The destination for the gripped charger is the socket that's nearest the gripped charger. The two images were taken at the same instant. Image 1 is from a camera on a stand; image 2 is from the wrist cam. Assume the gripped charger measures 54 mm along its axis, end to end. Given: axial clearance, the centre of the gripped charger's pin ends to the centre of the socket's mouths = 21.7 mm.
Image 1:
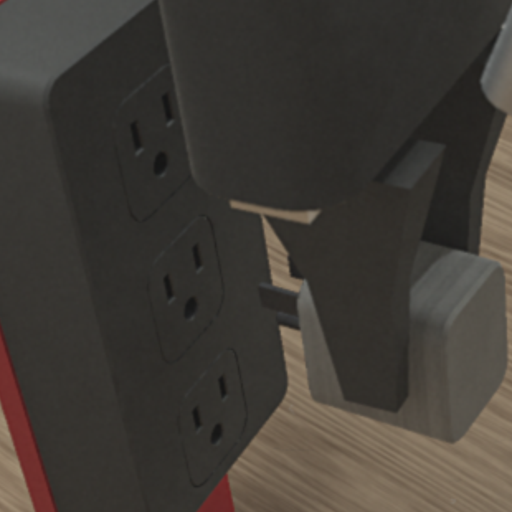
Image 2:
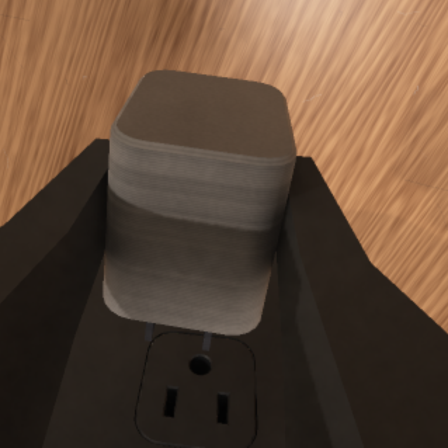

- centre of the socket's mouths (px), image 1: (187, 289)
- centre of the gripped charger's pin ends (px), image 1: (277, 296)
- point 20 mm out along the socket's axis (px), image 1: (260, 307)
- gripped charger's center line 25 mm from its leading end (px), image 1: (368, 322)
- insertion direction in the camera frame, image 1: [-0.94, -0.21, 0.28]
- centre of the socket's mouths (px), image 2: (198, 384)
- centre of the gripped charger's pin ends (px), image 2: (181, 317)
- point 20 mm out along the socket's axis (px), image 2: (203, 325)
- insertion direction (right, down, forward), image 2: [-0.05, 0.92, 0.40]
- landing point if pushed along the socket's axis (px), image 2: (177, 381)
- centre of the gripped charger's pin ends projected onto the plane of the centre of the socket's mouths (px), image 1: (199, 277)

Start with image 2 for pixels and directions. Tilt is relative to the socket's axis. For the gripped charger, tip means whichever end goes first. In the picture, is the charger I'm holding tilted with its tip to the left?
Yes

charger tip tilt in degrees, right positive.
-3.3

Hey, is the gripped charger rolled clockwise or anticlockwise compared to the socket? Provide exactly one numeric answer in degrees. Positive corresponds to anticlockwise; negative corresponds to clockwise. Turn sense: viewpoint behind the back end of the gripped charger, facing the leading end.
-0.6
